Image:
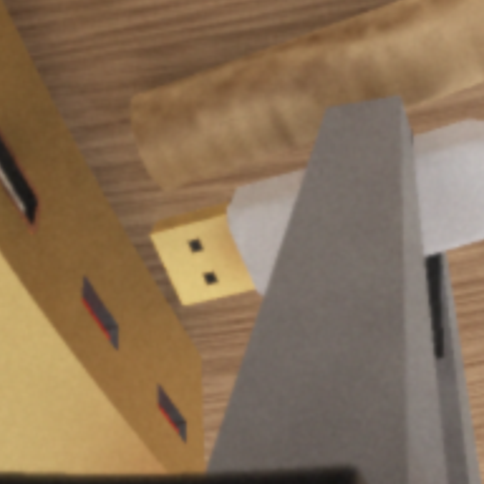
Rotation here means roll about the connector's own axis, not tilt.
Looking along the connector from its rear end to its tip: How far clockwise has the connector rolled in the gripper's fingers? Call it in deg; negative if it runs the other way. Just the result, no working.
+21
